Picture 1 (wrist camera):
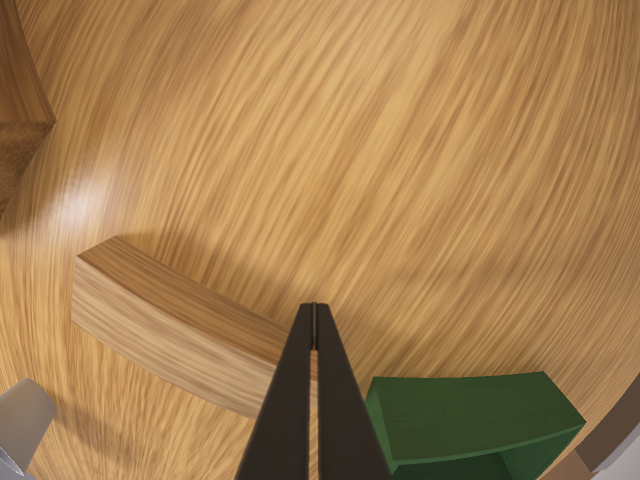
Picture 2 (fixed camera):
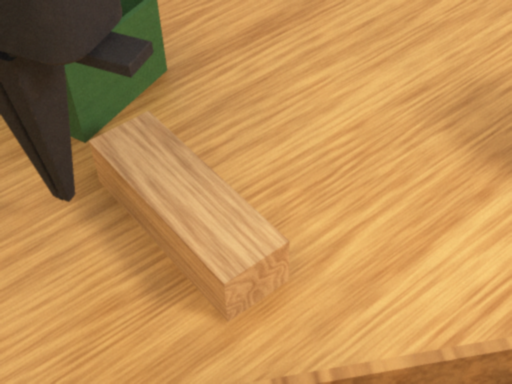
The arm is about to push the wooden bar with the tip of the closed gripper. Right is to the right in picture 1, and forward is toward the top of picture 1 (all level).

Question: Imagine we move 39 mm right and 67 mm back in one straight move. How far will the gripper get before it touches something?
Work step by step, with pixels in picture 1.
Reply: Path of the gripper's tip: [314, 308] to [394, 418]
Height above the table: 26 mm to 26 mm
After 63 mm, a finger hits the tray at [397, 460].
Answer: About 63 mm

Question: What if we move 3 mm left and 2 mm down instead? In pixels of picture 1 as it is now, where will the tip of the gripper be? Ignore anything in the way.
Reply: [305, 305]

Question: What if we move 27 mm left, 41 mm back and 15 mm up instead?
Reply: [249, 410]

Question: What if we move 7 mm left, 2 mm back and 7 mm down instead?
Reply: [297, 303]
